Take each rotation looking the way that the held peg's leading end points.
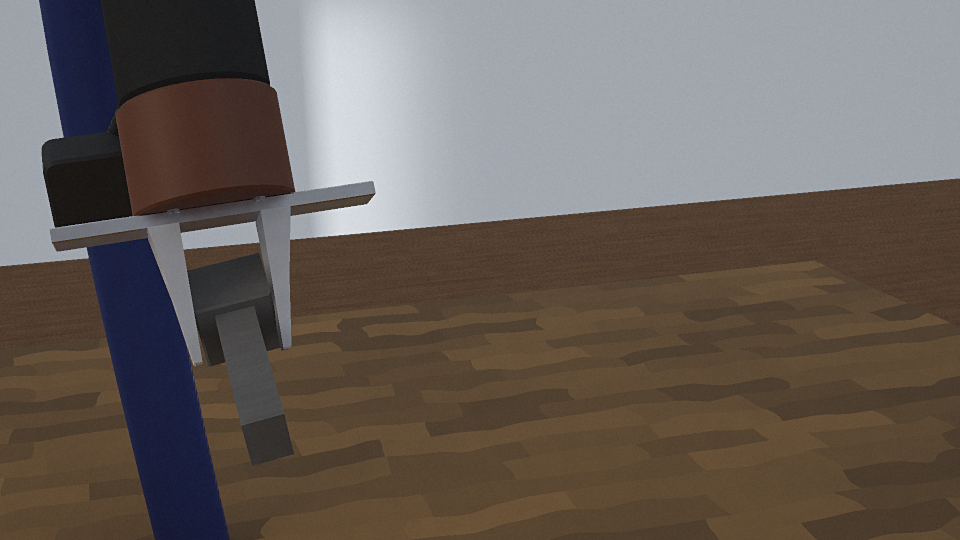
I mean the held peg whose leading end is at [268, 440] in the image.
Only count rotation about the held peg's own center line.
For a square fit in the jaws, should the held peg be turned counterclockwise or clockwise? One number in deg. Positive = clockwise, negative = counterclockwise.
-6
